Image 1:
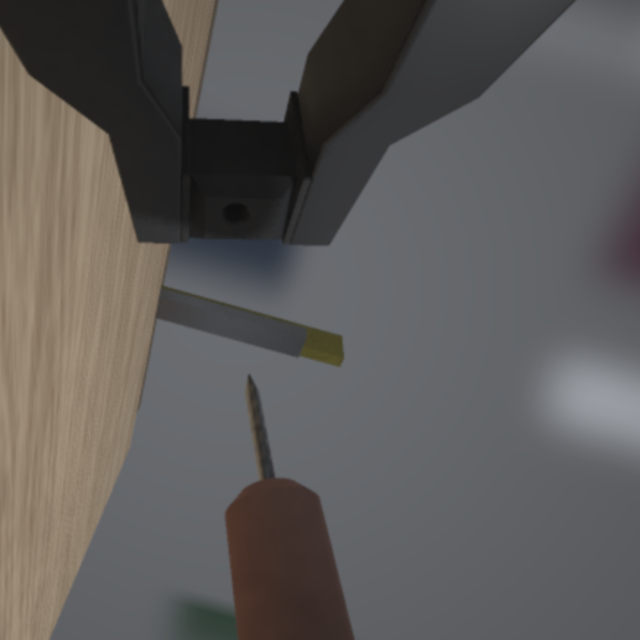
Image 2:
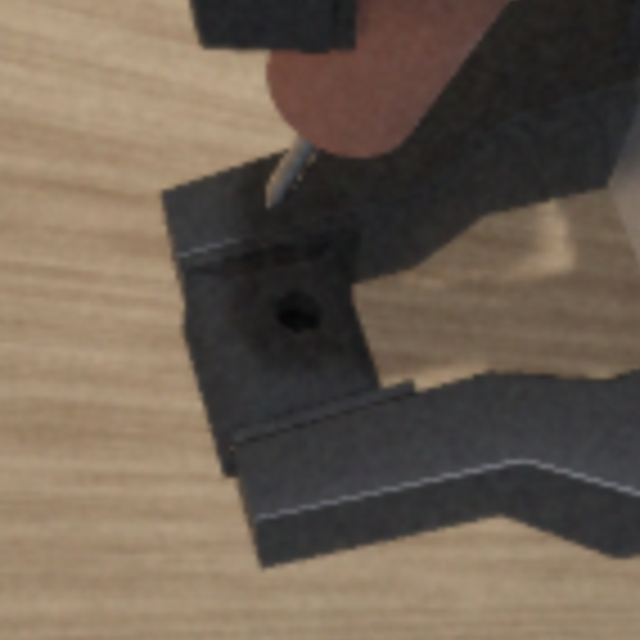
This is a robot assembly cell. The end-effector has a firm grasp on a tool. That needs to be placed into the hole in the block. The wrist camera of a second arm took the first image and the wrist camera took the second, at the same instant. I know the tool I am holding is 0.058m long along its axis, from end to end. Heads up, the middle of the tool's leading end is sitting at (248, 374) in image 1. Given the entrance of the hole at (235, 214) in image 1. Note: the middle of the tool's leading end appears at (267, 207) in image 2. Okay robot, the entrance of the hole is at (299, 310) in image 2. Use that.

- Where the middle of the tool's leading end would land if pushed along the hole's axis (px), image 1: (237, 240)
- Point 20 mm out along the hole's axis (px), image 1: (244, 321)

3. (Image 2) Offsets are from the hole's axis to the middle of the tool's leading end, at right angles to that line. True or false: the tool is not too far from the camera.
True

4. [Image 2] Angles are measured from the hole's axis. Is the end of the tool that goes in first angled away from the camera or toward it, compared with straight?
toward

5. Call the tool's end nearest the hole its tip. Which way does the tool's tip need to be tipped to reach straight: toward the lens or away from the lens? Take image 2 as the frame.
Away from the lens, by 2°.
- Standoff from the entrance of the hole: 25 mm
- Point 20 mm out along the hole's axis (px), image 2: (329, 210)
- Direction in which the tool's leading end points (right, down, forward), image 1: [-0.13, -0.69, 0.71]

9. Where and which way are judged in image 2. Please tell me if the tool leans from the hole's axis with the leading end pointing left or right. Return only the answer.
Left

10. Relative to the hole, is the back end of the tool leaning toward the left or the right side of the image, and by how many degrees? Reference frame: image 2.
Toward the right side, 10 degrees
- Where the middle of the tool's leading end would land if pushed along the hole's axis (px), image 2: (238, 333)

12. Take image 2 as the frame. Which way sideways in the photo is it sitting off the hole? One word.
left

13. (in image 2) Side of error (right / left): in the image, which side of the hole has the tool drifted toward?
Left
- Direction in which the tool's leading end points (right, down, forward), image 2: [-0.37, 0.42, 0.83]
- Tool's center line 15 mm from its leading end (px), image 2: (327, 111)
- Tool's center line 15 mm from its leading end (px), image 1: (267, 478)
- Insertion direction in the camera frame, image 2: [-0.20, 0.44, 0.87]
